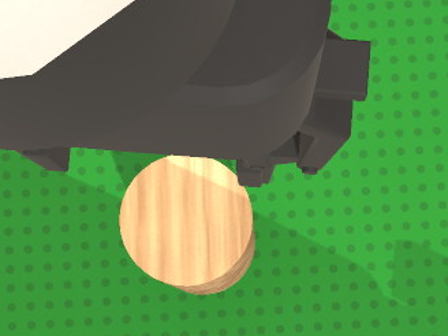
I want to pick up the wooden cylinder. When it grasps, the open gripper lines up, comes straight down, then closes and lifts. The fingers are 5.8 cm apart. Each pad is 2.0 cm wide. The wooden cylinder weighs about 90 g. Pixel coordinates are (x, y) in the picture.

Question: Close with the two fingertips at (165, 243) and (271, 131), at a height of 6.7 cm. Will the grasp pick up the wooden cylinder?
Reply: No.
